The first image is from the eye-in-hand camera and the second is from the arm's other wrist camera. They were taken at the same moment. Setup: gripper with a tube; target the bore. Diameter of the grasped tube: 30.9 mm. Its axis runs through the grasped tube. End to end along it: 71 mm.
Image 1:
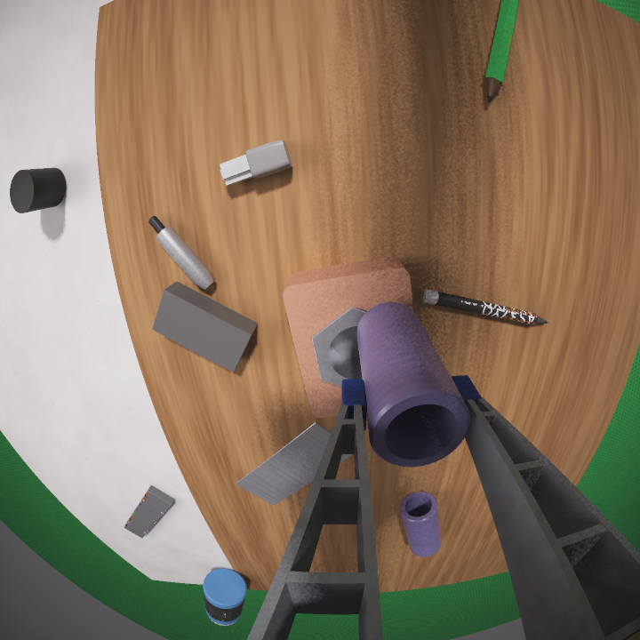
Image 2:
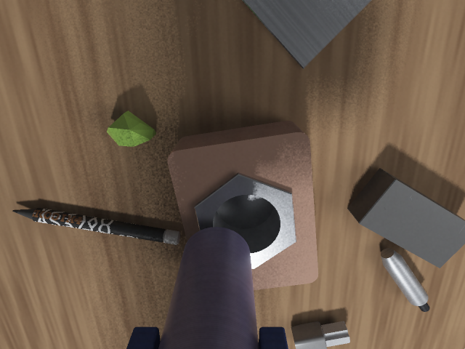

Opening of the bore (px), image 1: (359,354)
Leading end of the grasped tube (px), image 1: (389,332)
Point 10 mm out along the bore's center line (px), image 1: (360,364)
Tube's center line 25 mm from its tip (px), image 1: (397,358)
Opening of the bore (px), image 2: (246,225)
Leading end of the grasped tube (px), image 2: (216,255)
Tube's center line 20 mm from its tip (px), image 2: (214,287)
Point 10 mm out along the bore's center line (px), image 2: (247,237)
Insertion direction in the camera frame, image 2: [0.00, -0.36, 0.93]
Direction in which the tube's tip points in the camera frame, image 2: [0.00, -0.36, 0.93]
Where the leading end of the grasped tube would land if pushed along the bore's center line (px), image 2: (217,250)
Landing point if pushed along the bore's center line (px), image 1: (387,329)

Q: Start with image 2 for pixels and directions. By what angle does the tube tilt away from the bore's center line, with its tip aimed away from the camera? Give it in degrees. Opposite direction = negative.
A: 0

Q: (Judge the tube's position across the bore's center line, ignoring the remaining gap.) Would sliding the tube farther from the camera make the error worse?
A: Yes

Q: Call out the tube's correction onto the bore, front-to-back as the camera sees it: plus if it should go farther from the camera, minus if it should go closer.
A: -13.7 mm

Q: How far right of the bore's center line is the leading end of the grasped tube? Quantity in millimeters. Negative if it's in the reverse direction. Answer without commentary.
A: -13.6

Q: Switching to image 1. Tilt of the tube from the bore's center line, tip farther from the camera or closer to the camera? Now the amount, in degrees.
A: 0°

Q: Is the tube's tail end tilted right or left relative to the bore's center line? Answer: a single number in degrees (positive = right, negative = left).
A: 0

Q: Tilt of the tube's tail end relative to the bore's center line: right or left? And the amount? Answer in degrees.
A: 0°
